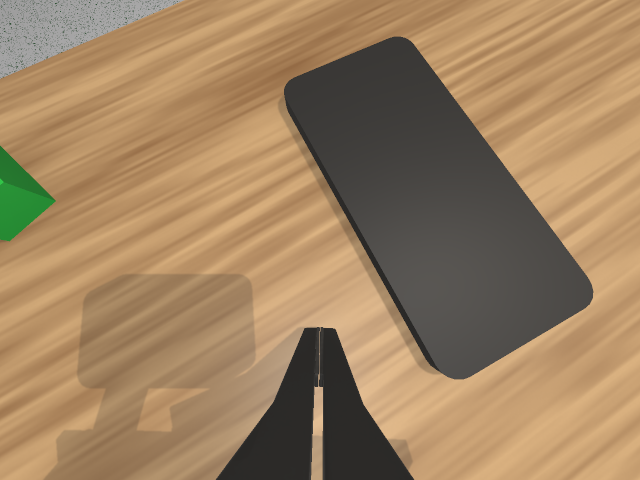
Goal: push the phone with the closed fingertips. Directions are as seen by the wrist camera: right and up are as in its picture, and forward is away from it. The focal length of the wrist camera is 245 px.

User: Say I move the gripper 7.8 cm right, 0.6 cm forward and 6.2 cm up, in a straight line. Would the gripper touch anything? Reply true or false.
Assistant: true

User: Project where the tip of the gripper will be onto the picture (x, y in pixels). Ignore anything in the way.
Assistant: [507, 178]

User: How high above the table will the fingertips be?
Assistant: 1.3 cm

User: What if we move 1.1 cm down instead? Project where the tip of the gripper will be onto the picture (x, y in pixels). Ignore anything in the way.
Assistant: [319, 359]

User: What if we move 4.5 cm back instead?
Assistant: [319, 412]
